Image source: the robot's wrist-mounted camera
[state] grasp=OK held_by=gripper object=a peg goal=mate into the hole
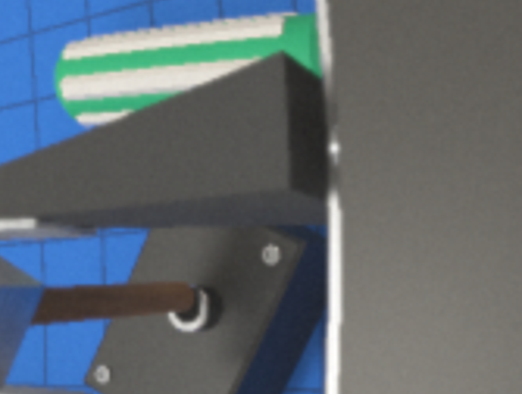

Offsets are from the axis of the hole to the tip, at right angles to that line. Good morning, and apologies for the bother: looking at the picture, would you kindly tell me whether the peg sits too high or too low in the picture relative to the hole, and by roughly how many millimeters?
Too high, by 2.5 mm
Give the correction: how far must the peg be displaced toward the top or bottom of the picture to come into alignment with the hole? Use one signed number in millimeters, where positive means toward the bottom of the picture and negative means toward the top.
+2.5 mm
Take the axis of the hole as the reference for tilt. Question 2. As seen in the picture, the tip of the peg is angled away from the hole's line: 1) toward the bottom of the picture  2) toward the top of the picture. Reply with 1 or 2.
2
